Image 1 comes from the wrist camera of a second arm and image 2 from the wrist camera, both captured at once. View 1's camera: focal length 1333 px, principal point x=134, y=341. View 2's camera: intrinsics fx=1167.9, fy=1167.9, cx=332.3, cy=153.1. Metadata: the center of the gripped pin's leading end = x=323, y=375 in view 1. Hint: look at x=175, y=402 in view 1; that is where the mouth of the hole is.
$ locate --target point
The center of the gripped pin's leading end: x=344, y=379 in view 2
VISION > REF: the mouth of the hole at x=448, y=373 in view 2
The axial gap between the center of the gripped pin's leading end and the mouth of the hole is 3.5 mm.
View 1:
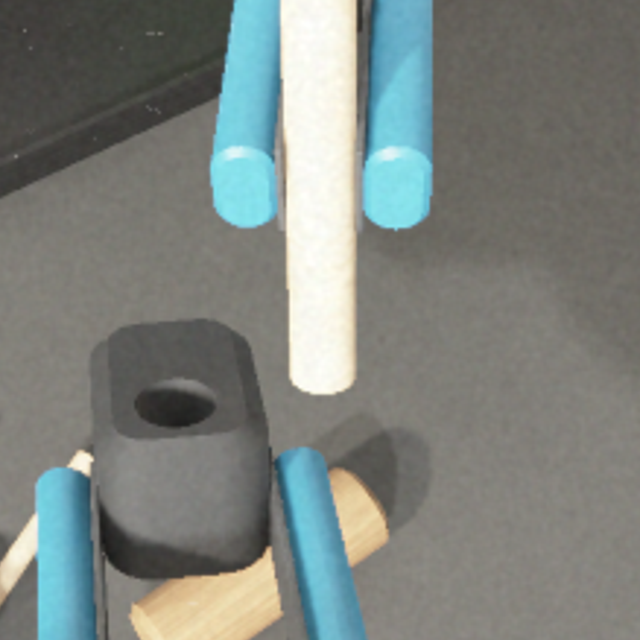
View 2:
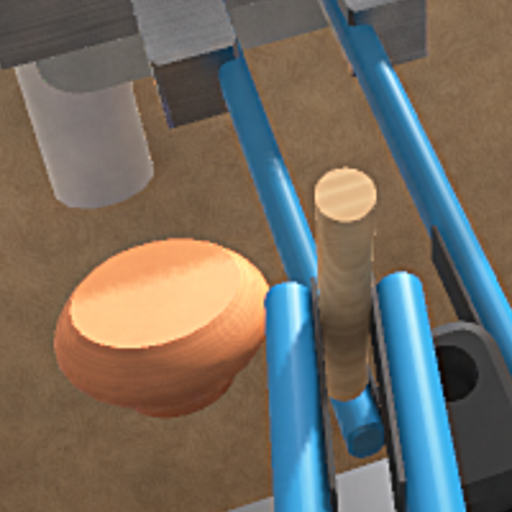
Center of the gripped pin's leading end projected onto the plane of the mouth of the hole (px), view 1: x=322, y=404
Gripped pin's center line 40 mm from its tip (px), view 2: x=345, y=234
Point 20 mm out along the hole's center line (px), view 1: x=165, y=222
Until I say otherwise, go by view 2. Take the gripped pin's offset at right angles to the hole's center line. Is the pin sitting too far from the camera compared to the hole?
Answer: No
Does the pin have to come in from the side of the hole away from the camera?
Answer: No
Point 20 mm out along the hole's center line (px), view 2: x=457, y=311
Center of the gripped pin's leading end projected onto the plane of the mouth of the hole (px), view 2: x=344, y=389
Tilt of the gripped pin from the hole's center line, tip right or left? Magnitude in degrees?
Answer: Left, 1 degree
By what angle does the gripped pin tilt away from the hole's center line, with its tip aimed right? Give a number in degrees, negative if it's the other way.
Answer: -1
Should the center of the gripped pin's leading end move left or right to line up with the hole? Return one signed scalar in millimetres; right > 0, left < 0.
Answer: 13.9
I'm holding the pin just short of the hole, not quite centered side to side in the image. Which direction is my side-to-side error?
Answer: Leftward.
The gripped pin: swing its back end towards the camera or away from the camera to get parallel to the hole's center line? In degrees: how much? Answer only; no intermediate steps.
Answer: Towards, 1 degree
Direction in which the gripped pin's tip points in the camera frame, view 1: [0.09, 0.83, 0.55]
